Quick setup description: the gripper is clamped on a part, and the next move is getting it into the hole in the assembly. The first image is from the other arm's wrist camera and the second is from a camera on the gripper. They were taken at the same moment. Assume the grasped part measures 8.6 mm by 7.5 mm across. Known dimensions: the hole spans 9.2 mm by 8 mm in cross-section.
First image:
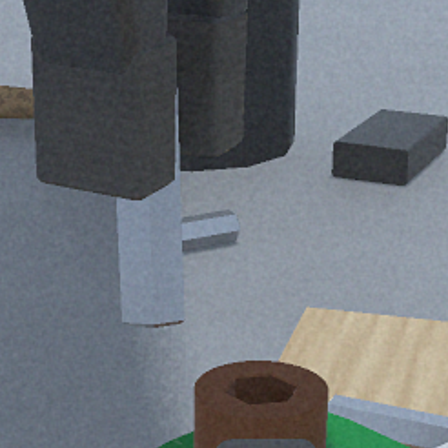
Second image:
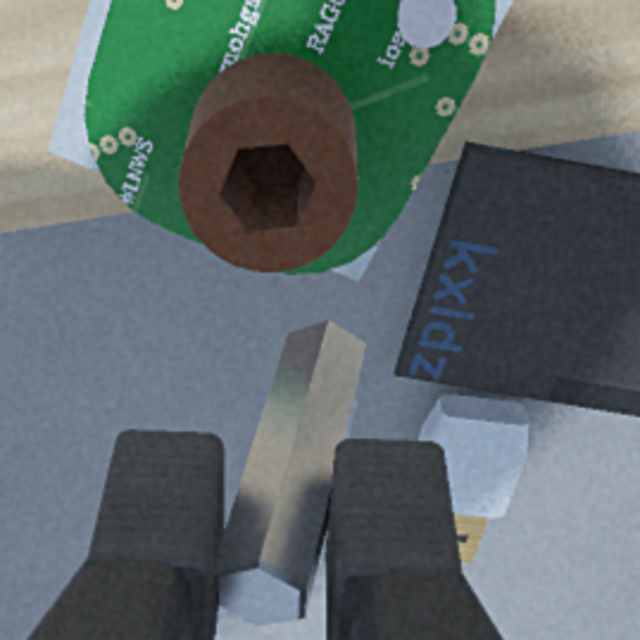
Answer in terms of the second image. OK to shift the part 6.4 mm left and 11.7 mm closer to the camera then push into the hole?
No. Swing the part's rear end 9 deg right and 7 deg closer to the camera, pivoting on its tip. Turn it 22 deg clockwise, as seen from its rear end. Then make that move, and push it straight in.

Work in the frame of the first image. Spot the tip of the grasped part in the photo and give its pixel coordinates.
[153, 321]

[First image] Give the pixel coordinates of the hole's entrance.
[261, 388]

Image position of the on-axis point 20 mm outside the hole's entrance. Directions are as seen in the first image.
[265, 234]

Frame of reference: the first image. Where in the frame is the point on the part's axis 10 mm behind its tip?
[149, 239]

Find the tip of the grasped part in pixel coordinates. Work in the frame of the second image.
[327, 353]

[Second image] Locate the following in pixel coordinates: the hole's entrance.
[267, 190]

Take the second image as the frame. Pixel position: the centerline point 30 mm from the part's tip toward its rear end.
[259, 593]

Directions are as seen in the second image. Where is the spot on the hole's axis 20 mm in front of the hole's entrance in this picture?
[256, 298]

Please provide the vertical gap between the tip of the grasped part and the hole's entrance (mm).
9.1 mm

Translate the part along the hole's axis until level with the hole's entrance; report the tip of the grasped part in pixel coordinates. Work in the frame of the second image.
[327, 304]

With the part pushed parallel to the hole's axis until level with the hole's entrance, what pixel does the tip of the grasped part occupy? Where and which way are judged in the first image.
[154, 389]
